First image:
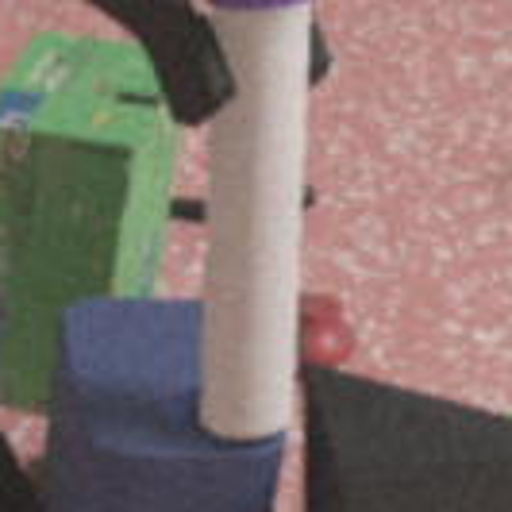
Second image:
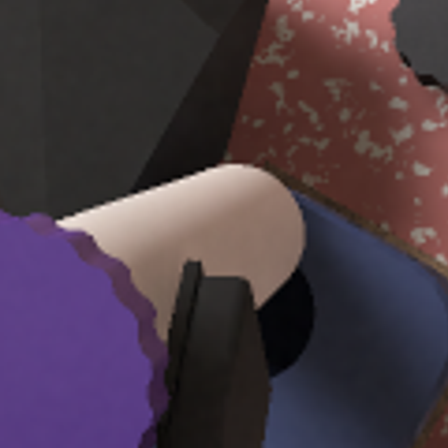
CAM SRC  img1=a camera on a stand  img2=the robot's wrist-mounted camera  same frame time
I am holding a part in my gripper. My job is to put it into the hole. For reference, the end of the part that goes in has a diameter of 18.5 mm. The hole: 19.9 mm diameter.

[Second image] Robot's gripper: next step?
Tilt the part's tail end 9 degrees toward the top of the picture, pivoting on its tip. Move the part 10.8 mm toward the bottom of the picture. Then guide it straight in.
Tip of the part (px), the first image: (245, 422)
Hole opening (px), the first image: (210, 409)
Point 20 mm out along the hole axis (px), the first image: (224, 326)
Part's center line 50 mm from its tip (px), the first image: (253, 193)
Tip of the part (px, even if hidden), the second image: (238, 232)
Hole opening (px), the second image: (243, 311)
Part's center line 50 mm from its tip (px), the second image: (149, 287)
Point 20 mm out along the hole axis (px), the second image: (211, 312)
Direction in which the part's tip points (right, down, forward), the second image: [-0.02, 0.01, 1.00]
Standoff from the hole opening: 2.2 mm
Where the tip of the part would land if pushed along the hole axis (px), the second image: (241, 232)
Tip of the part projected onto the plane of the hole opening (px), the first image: (244, 431)
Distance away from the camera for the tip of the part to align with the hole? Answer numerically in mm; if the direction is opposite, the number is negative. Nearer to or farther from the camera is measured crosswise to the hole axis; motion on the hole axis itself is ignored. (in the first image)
7.7
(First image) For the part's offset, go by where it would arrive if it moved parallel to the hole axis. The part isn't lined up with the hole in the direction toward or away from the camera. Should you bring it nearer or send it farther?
Farther
